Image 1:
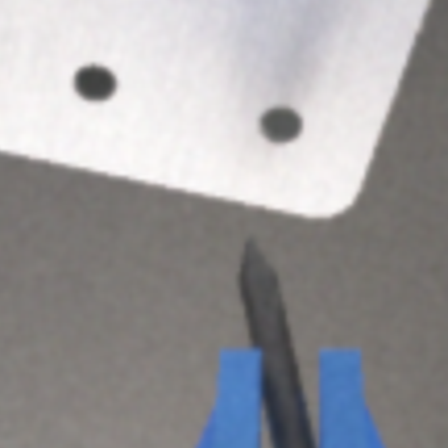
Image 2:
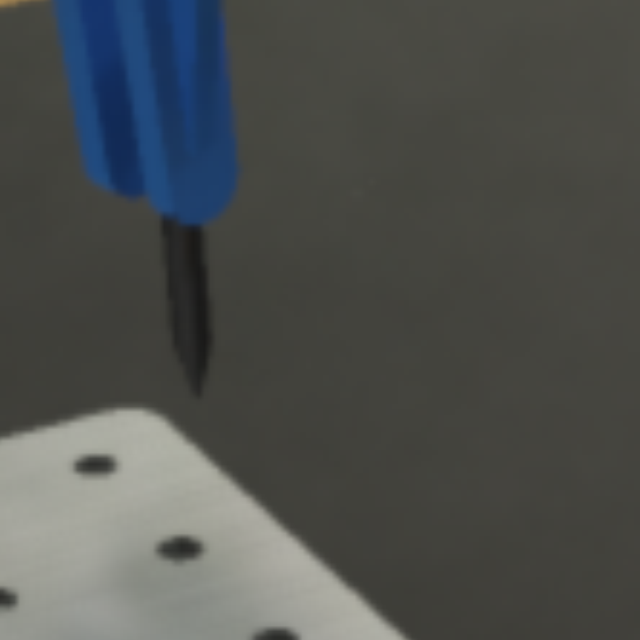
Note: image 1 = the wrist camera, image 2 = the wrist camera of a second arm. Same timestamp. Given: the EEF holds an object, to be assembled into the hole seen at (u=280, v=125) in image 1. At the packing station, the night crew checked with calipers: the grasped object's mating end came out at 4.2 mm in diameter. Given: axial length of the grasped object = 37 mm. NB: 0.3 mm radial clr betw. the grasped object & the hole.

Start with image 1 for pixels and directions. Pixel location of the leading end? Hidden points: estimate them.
[249, 239]

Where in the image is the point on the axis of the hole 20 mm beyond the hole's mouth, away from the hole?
[283, 241]

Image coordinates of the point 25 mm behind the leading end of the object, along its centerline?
[285, 408]

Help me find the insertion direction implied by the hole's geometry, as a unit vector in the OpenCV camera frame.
[-0.02, -0.65, 0.76]

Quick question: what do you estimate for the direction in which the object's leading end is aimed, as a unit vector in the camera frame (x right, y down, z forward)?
[-0.16, -0.69, 0.70]

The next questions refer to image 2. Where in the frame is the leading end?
[197, 398]

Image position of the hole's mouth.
[95, 465]

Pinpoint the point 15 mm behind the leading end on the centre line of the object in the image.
[185, 258]

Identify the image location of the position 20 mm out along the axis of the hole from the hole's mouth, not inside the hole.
[84, 289]

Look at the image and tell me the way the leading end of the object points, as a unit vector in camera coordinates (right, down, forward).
[0.07, 0.91, 0.41]

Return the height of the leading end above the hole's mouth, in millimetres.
5.0 mm

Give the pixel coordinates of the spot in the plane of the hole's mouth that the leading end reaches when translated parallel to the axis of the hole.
[199, 440]

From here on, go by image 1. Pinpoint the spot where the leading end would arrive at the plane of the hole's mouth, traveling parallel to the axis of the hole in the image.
[249, 212]

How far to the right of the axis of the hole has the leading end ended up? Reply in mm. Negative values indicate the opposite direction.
-3.5

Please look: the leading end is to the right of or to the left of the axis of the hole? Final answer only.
left

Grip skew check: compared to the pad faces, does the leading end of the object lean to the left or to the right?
left

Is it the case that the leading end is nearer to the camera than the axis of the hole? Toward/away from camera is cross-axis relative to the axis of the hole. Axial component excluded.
no

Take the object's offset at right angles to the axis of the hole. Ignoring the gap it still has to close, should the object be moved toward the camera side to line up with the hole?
Yes

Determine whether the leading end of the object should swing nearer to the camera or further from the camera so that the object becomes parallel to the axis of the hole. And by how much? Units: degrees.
further, 3.9°

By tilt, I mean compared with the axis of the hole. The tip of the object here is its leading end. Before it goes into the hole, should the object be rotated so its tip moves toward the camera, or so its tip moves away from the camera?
It should be rotated so its tip moves away from the camera.
